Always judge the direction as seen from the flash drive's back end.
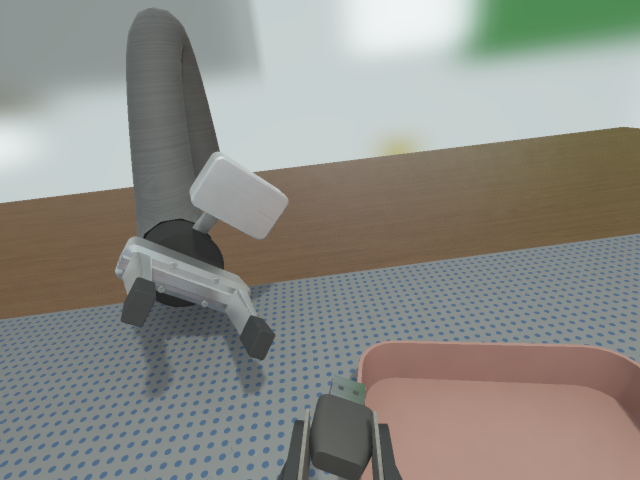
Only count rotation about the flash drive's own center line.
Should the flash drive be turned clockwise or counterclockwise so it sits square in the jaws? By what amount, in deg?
15.3° counterclockwise

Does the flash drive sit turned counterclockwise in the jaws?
no
